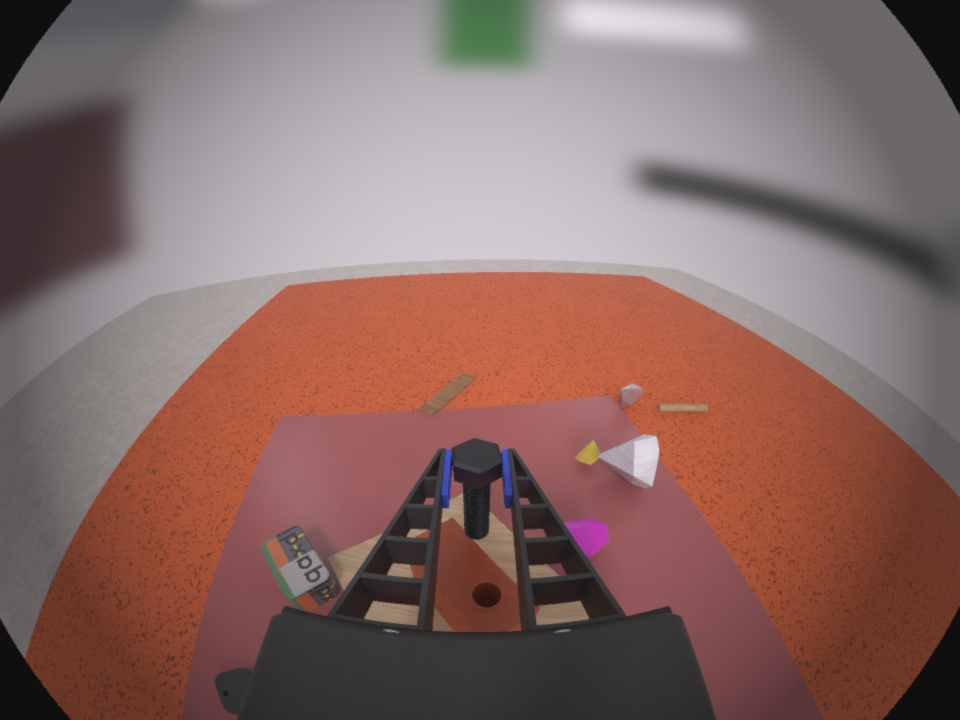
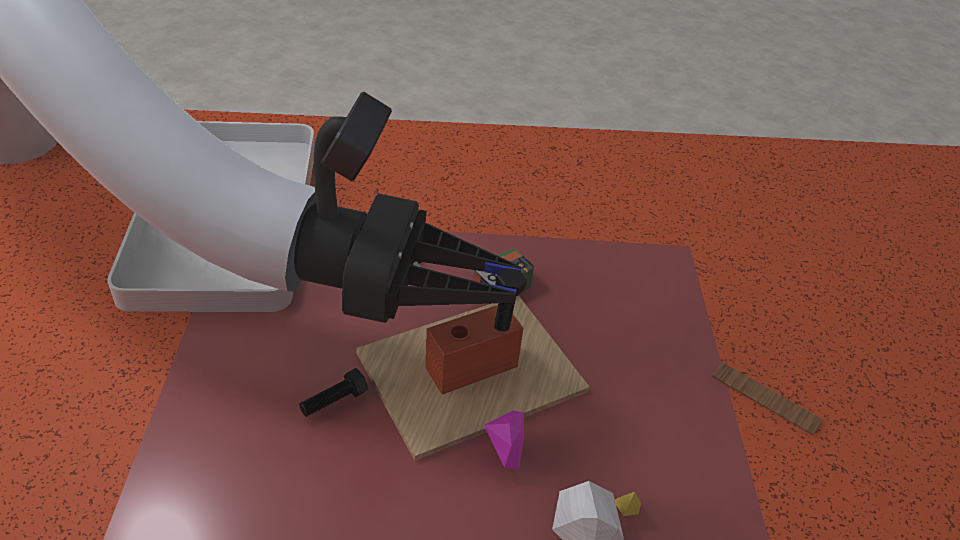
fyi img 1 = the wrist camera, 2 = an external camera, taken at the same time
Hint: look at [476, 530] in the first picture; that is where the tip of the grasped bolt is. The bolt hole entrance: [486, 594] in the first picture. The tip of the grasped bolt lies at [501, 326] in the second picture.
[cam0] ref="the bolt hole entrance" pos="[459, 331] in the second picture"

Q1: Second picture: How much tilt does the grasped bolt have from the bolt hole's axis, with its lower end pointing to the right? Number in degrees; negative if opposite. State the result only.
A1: -3
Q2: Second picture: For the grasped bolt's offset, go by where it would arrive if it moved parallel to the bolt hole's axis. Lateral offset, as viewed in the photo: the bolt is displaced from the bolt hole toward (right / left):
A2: Right
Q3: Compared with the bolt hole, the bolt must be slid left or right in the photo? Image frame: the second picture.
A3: Left
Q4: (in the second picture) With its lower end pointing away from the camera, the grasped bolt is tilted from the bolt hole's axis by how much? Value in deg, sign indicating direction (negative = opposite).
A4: -1
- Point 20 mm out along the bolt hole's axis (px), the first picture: [488, 576]
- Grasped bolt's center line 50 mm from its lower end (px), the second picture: [512, 276]
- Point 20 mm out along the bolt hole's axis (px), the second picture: [460, 313]
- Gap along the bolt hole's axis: 8.6 mm
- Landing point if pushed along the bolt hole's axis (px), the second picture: [500, 334]
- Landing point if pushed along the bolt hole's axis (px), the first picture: [476, 540]
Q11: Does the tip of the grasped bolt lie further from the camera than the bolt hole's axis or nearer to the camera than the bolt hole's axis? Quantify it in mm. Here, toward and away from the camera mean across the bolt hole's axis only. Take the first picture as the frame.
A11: Further, 30.2 mm
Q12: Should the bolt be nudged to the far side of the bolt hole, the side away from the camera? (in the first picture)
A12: No
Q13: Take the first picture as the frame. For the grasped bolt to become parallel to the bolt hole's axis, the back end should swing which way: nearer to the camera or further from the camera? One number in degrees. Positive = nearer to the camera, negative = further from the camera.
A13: 3
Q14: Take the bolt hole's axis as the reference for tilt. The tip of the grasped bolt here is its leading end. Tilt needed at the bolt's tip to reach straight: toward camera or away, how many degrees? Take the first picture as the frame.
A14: Away, 3°
